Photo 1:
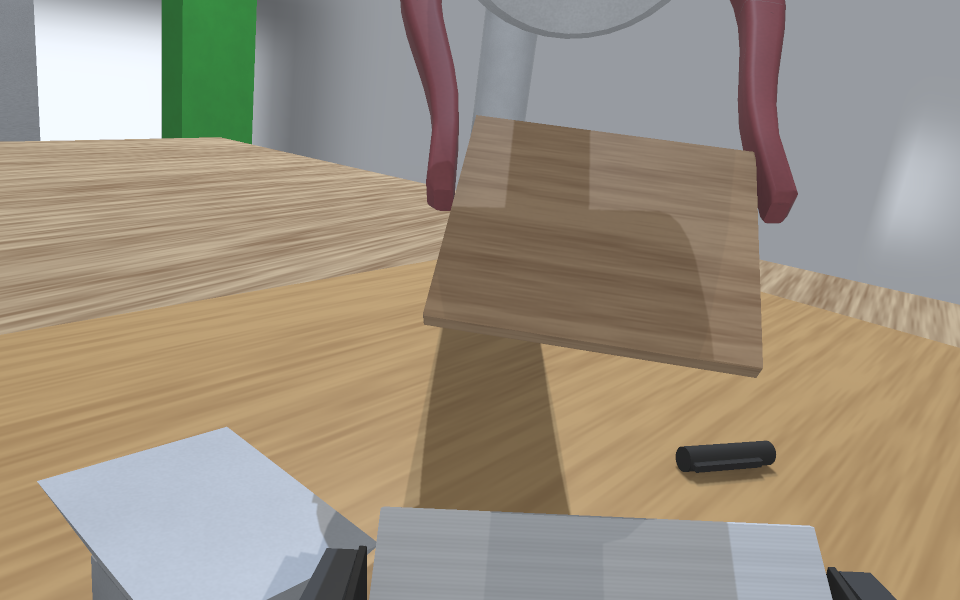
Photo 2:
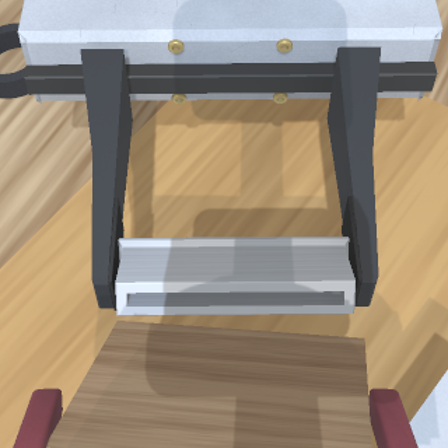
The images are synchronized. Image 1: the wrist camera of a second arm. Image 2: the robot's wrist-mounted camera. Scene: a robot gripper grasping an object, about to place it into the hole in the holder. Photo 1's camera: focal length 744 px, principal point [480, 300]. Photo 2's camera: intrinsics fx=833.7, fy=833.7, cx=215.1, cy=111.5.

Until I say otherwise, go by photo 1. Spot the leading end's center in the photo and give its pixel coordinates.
[587, 346]
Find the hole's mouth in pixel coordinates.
[592, 528]
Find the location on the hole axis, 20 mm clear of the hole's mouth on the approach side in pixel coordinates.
[584, 407]
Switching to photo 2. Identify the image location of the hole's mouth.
[235, 299]
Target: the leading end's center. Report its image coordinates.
[238, 335]
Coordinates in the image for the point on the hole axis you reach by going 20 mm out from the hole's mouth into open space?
[237, 343]
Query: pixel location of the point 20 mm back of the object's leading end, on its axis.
[226, 383]
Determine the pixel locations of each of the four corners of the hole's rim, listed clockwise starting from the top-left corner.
[126, 293], [344, 291], [344, 305], [127, 306]
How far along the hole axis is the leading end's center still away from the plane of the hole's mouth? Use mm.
27.3 mm
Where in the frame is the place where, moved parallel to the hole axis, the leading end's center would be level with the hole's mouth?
[235, 275]
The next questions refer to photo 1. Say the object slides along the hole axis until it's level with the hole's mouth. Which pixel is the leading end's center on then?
[598, 509]
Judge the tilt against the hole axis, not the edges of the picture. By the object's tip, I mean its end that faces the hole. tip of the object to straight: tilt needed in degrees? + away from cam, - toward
-4°
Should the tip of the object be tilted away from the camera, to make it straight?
No
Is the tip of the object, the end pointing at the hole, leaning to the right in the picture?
No
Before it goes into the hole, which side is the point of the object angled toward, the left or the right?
It's angled toward the left.
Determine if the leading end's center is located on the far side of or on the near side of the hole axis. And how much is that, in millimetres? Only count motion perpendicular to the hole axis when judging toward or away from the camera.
6.6 mm to the near side
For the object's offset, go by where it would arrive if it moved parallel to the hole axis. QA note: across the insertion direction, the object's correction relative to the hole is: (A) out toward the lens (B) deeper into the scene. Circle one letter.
B
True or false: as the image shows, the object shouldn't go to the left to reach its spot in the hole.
False
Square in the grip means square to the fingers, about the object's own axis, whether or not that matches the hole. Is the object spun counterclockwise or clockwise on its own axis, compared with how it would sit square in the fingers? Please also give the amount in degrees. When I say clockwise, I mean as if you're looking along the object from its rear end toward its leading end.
0 deg
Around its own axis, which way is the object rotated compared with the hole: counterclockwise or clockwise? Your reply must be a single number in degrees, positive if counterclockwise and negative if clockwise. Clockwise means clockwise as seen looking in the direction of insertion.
0
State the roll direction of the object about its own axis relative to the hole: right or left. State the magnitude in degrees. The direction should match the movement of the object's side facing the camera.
0 deg
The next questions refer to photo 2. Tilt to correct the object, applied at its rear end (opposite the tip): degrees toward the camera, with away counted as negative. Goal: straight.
-6°
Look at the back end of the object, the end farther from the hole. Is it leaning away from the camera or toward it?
Toward it
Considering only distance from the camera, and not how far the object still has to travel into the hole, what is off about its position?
It is too close to the camera
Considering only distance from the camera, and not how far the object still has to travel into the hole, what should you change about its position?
Move it farther from the camera
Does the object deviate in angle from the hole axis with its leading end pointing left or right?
Right
